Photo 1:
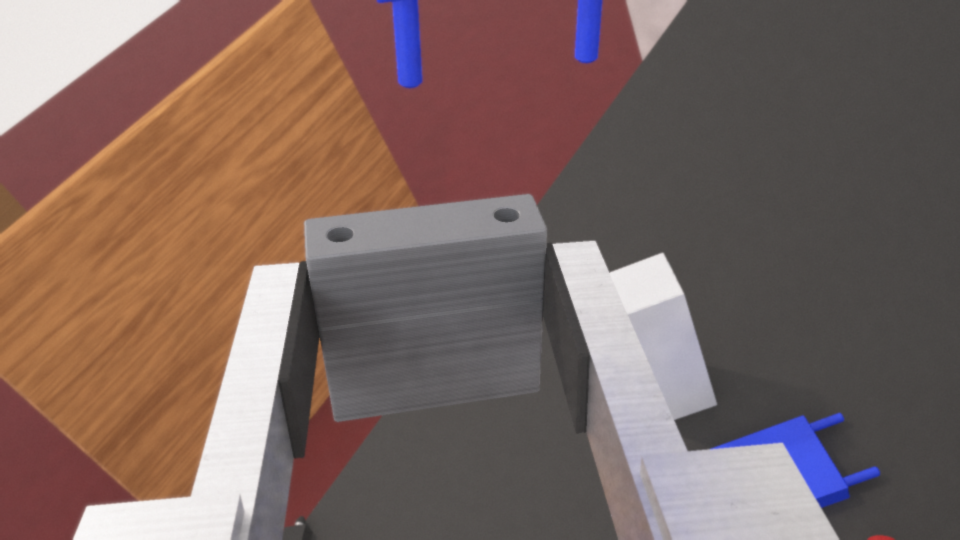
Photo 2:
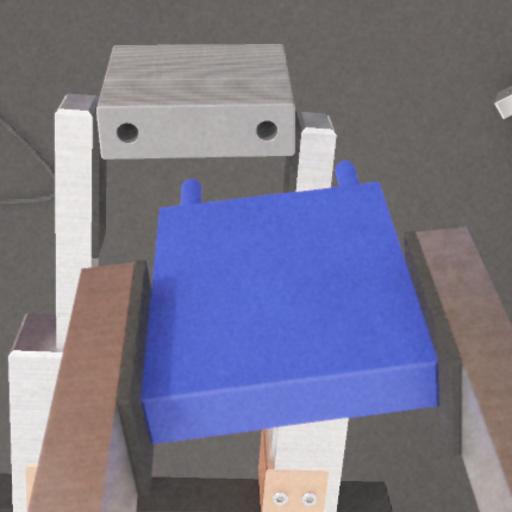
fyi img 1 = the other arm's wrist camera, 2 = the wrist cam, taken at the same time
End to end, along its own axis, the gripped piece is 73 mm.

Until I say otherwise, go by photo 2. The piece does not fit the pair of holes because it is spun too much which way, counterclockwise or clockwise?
counterclockwise
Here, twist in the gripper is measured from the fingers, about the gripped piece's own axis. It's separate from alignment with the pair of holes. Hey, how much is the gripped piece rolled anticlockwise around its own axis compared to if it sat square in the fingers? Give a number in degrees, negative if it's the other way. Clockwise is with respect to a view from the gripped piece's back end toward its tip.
1
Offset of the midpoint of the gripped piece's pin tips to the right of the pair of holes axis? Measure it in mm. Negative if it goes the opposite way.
14.6
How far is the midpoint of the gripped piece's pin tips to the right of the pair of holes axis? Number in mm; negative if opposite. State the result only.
14.6
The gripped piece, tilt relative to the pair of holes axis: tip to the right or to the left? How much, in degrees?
0°
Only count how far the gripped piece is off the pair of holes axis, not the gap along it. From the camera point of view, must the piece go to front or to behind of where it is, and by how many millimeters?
To behind, 1.6 mm
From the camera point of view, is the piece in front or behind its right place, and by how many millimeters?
In front, 1.6 mm
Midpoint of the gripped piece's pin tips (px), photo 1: (500, 71)
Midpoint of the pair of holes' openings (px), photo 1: (424, 223)
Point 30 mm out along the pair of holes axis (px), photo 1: (415, 72)
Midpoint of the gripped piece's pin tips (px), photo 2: (268, 177)
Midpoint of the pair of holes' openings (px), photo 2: (197, 132)
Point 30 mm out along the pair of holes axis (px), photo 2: (195, 191)
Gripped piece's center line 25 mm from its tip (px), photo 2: (275, 237)
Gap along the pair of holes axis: 27.9 mm
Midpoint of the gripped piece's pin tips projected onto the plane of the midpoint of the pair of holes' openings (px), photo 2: (262, 124)
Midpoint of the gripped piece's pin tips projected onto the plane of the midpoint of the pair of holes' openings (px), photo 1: (499, 209)
